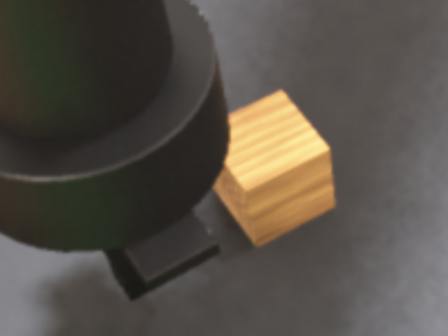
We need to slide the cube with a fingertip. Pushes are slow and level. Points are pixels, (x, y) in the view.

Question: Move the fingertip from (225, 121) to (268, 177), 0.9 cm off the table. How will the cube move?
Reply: It slides along with almost no turn.
